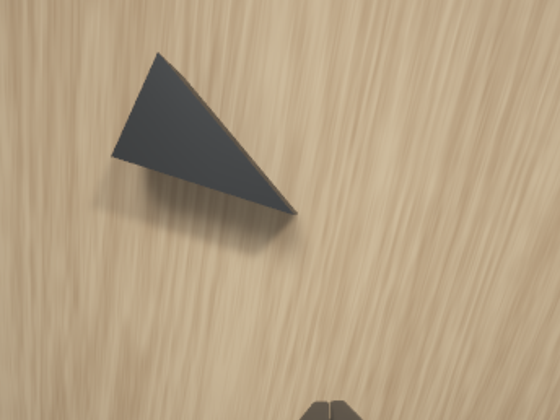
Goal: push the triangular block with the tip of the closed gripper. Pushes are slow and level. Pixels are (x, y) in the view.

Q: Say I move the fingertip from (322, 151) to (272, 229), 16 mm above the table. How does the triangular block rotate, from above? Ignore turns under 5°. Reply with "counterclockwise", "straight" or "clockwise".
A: clockwise
